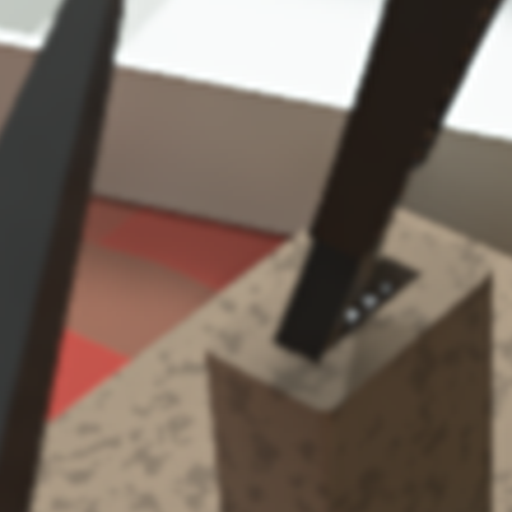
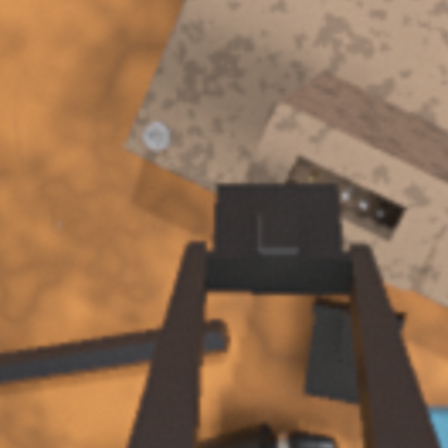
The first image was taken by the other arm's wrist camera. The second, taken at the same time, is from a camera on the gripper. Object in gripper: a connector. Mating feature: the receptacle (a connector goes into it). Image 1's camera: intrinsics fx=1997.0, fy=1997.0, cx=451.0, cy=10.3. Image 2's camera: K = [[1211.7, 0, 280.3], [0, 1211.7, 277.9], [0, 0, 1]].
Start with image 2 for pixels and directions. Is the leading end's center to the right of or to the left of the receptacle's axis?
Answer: left
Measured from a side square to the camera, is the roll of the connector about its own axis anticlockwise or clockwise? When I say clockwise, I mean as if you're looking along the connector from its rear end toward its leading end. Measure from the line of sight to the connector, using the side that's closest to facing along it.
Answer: clockwise
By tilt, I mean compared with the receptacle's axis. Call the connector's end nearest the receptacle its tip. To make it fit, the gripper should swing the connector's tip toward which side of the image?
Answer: Right
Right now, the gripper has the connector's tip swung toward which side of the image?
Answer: Left
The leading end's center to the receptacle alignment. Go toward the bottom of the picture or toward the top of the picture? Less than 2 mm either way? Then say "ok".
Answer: ok
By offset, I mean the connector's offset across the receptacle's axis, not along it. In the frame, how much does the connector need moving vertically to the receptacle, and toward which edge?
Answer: 0.9 mm, toward the bottom edge
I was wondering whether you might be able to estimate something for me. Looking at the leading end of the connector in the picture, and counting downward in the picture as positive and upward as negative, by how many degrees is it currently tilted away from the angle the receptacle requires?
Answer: -19°
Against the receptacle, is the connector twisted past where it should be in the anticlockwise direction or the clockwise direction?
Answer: anticlockwise
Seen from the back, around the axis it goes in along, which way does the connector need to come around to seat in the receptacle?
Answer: Clockwise
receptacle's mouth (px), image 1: (352, 305)
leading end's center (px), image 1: (319, 315)
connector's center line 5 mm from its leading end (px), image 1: (334, 277)
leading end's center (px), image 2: (276, 198)
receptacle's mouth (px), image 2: (344, 198)
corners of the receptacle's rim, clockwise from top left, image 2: (298, 154), (407, 207), (390, 242), (281, 188)
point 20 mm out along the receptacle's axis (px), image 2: (326, 228)
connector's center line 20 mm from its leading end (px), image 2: (278, 274)
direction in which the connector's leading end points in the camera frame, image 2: [-0.02, -0.57, 0.82]
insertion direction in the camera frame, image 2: [0.17, -0.27, 0.95]
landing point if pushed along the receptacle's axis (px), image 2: (283, 190)
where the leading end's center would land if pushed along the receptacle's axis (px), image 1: (321, 358)
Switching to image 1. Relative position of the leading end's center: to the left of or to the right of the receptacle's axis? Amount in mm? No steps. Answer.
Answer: left, 3.6 mm
